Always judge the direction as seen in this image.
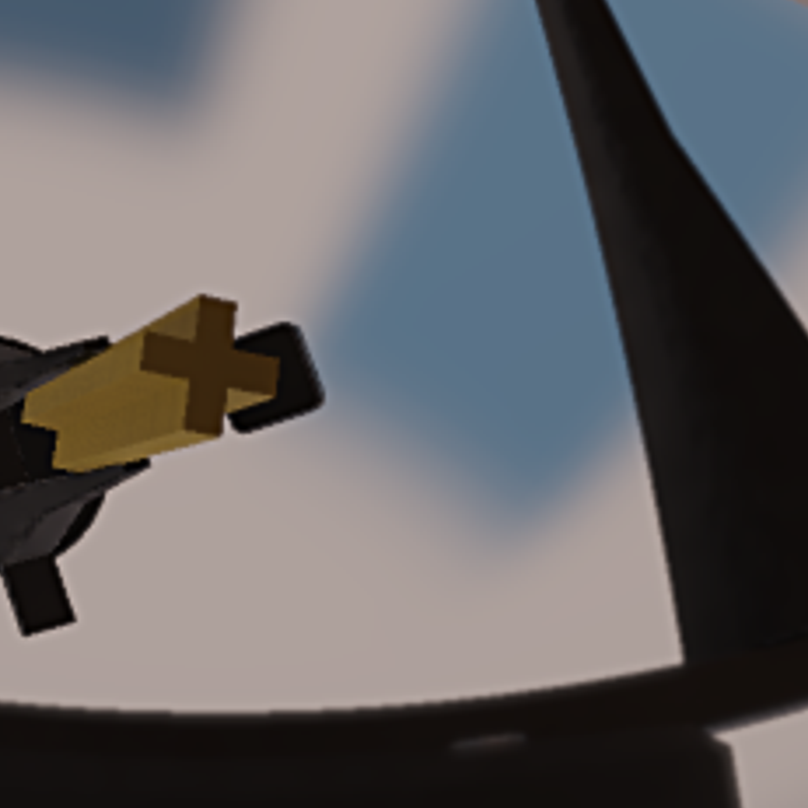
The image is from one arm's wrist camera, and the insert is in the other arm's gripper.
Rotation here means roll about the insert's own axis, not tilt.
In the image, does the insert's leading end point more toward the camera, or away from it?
toward
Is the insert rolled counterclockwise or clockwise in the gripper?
clockwise
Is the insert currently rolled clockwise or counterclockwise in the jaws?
clockwise
